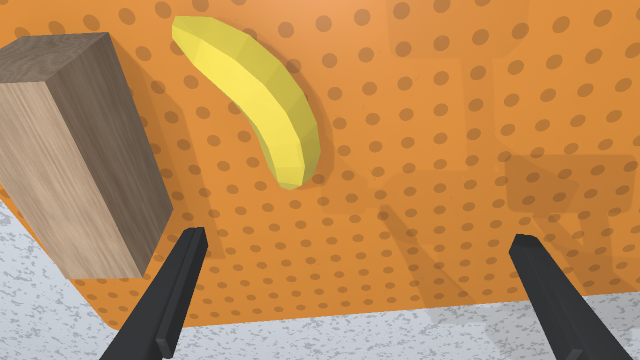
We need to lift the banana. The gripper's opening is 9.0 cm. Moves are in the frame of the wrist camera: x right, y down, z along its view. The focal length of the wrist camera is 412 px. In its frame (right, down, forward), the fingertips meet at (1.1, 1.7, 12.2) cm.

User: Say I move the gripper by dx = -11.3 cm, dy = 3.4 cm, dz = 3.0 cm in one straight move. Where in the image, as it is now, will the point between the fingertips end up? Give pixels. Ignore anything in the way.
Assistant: (42, 319)

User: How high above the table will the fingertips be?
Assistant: 13.0 cm

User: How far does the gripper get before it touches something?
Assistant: All the way
